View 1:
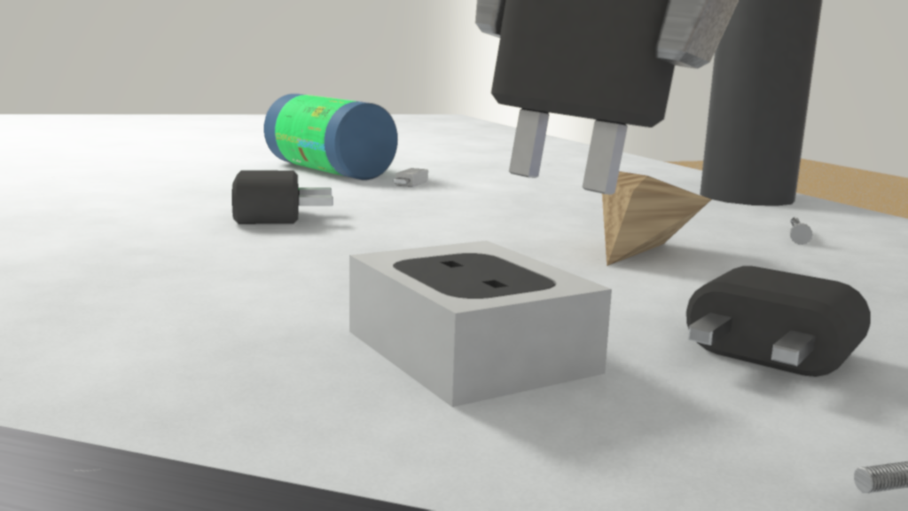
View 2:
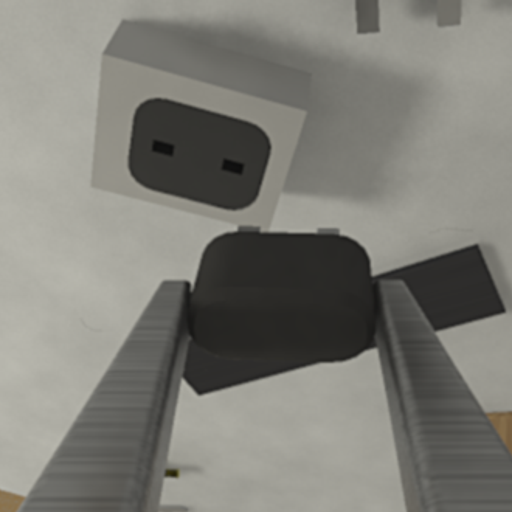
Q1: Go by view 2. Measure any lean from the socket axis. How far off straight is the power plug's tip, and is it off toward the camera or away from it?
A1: 9°, away from the camera

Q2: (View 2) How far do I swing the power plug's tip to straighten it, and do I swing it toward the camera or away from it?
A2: 9°, toward the camera

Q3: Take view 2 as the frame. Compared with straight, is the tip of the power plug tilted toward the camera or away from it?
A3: The tip is tilted 9° away from the camera.

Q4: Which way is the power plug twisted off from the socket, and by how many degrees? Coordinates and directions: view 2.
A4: Counterclockwise, 15°

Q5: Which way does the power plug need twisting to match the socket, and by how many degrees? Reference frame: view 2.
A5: Clockwise, 15°

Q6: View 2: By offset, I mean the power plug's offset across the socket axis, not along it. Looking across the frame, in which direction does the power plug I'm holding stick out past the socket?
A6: To the right.

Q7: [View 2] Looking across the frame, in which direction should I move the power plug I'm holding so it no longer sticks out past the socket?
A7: To the left.

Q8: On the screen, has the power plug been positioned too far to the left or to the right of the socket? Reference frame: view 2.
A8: It has been positioned too far to the right.
